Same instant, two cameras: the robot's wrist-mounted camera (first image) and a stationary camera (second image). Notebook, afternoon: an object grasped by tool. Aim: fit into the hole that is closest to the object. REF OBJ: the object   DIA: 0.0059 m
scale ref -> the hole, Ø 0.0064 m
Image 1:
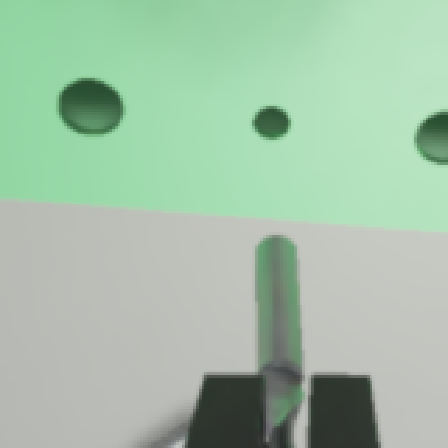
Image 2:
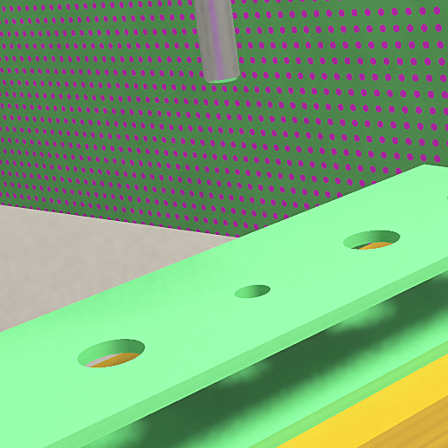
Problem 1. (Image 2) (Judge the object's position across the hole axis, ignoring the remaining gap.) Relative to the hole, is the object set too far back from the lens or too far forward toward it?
Too far back from the lens, 1.3 mm.
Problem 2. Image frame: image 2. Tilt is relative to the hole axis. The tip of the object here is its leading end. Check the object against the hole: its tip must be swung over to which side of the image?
Right
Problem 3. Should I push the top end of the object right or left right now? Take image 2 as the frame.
Left
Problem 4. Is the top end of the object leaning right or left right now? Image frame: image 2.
Right
